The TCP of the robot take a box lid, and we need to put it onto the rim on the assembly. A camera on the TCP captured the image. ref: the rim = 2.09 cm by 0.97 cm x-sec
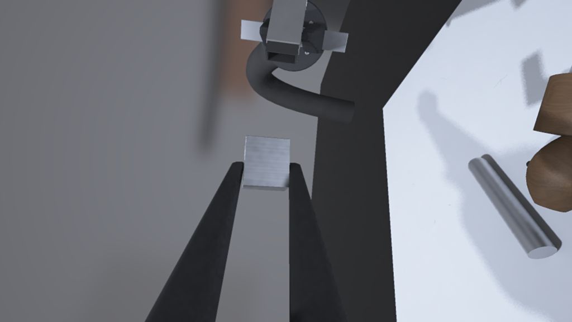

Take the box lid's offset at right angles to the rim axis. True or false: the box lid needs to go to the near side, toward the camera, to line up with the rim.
False
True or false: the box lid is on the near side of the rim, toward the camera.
True
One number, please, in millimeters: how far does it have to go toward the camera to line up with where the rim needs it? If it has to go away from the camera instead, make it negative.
-2.1 mm
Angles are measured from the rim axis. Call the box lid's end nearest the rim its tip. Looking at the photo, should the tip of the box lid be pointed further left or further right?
It should be pointed further right.
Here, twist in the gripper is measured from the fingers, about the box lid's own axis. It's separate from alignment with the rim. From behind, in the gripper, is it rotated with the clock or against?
with
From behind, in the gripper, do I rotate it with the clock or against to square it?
against
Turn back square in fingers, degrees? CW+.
-10°
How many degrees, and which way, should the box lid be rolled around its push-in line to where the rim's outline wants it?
10° counterclockwise.
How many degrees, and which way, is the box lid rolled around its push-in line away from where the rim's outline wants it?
10° clockwise.
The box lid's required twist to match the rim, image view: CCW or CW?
CCW
